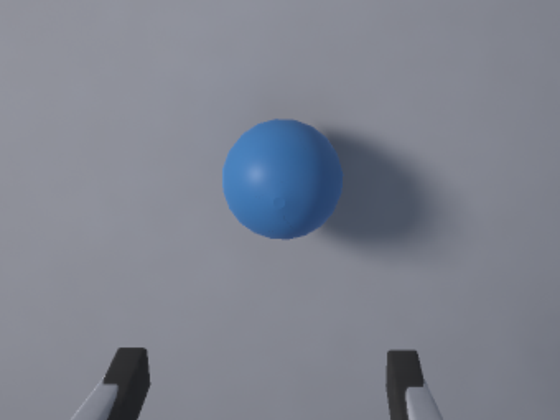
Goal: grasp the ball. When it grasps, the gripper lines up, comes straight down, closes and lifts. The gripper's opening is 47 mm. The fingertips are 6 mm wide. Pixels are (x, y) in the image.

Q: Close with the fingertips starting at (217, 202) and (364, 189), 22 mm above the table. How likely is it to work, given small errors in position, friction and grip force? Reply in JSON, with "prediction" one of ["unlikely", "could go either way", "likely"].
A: {"prediction": "likely"}
